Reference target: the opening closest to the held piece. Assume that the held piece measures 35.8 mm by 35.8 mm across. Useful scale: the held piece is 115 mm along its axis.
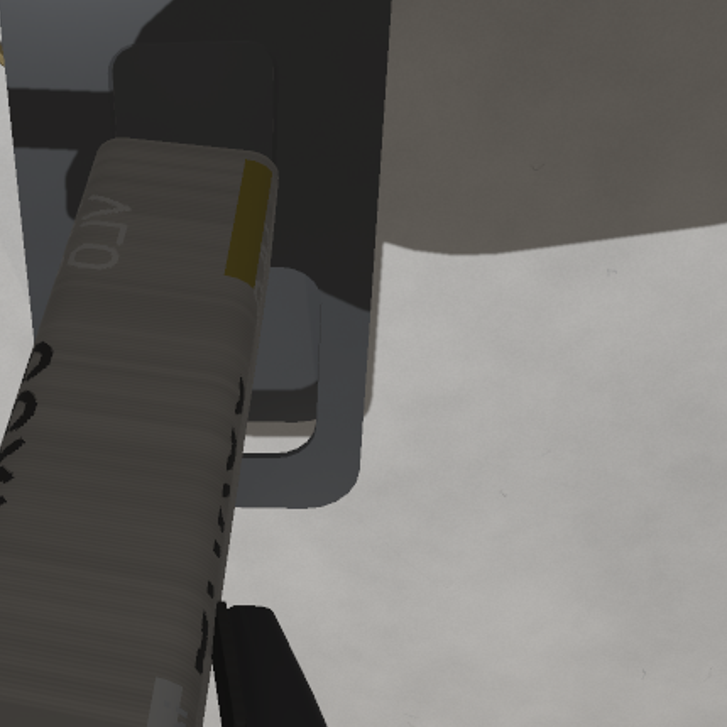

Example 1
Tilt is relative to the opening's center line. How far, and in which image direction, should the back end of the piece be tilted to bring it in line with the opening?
7° to the right
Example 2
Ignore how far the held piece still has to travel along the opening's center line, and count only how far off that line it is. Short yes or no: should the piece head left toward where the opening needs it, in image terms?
No
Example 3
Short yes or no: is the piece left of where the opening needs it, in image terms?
Yes
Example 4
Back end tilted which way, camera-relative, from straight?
Away from the camera.
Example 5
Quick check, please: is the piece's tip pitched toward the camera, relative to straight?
Yes
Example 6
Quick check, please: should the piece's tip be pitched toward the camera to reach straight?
No
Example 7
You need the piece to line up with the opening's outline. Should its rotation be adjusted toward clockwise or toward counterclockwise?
It should be adjusted toward counterclockwise.
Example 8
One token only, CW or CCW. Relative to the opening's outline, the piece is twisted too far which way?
CW
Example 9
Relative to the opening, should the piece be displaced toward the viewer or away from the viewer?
Away from the viewer
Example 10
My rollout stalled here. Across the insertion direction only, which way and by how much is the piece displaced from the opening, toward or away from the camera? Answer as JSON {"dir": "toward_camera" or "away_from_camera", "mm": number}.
{"dir": "toward_camera", "mm": 0.9}
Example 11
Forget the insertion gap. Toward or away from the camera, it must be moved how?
Away from the camera
